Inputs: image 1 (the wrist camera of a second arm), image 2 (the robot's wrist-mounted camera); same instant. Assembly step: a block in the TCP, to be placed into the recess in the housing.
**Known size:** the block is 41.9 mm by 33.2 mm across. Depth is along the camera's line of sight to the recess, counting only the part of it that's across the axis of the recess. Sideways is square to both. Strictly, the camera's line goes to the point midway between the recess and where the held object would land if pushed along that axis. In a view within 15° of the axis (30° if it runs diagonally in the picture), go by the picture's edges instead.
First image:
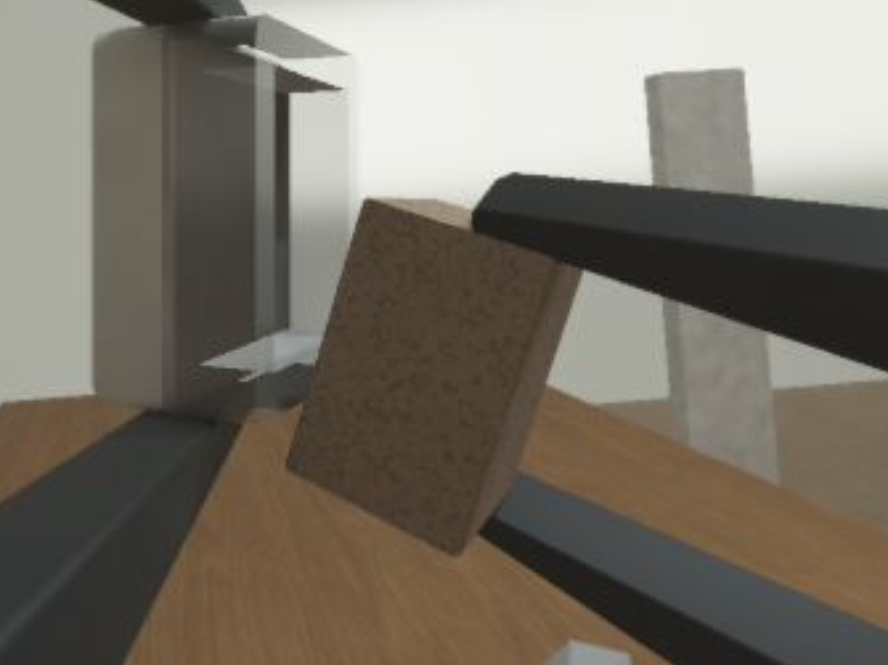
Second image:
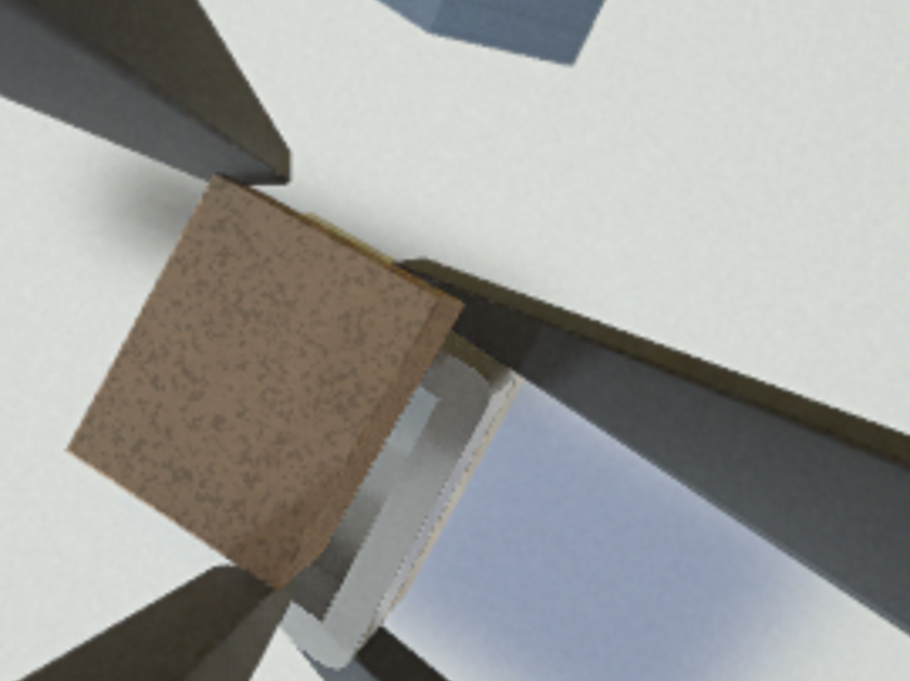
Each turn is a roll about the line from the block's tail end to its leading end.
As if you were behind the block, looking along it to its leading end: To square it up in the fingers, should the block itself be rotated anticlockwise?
yes
